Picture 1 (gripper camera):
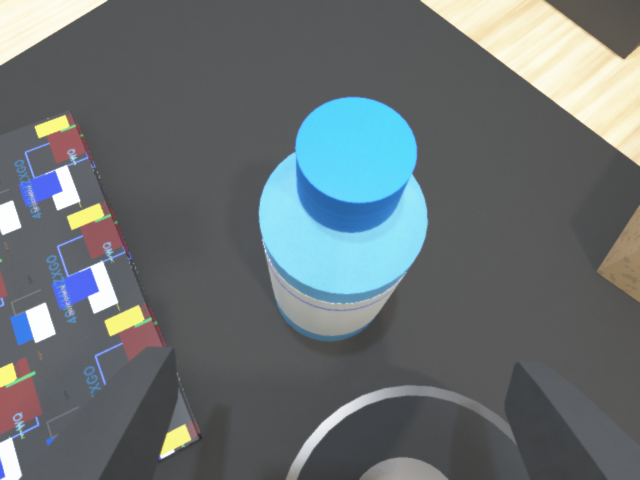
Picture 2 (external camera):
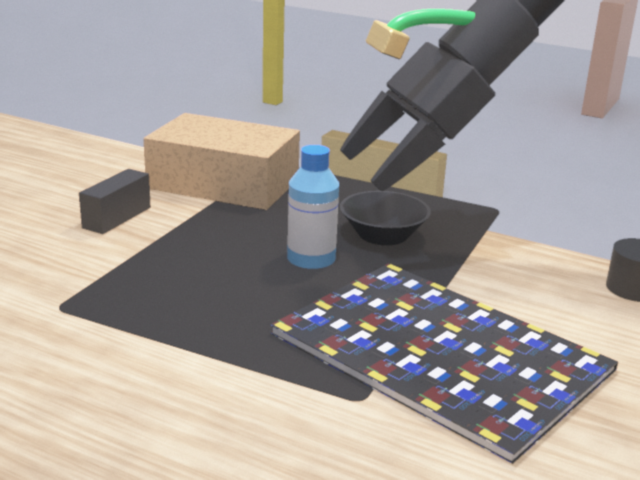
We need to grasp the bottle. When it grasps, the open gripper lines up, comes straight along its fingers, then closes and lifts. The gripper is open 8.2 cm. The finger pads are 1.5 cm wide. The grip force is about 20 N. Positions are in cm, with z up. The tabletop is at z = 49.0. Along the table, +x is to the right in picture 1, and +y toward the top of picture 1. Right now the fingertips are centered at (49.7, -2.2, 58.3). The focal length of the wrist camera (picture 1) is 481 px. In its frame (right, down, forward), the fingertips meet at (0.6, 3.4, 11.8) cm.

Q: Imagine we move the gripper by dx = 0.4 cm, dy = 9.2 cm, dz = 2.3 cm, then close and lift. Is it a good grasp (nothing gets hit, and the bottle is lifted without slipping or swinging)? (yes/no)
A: no
